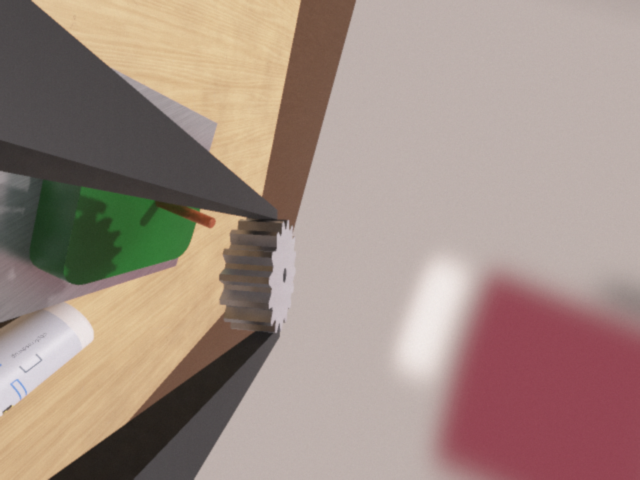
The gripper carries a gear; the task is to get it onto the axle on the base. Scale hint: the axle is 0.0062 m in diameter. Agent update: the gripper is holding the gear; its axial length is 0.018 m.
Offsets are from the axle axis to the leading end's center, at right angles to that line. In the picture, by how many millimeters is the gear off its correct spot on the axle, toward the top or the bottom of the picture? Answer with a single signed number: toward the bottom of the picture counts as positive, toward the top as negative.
+15.8 mm
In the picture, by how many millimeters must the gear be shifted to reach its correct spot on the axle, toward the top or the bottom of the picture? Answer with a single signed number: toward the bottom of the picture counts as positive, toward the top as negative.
-15.8 mm
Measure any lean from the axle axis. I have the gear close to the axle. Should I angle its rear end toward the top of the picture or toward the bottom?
Bottom
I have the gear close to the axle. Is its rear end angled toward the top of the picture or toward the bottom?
Top
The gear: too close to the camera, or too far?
Too close
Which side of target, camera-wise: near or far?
Near.
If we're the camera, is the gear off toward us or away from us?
toward us
